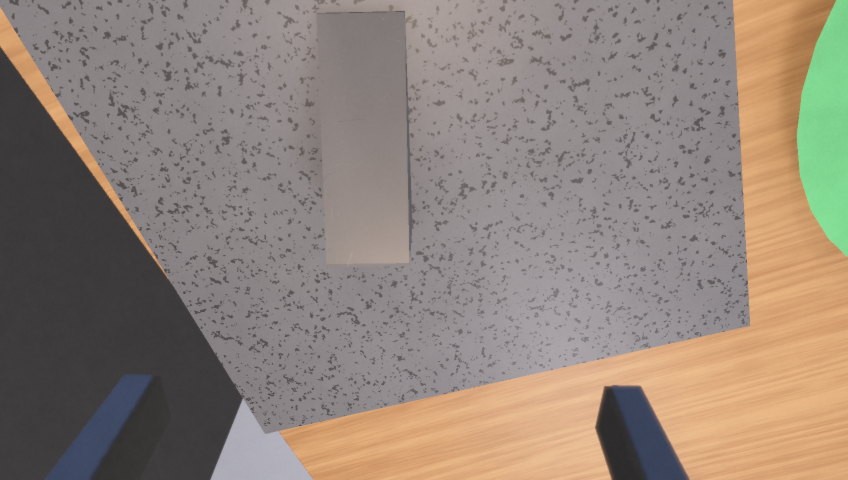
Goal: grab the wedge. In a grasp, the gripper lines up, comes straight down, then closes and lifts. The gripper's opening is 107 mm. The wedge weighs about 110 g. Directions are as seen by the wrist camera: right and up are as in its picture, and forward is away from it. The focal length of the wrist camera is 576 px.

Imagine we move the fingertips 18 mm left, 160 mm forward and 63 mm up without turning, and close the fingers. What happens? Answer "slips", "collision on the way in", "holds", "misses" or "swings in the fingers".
holds
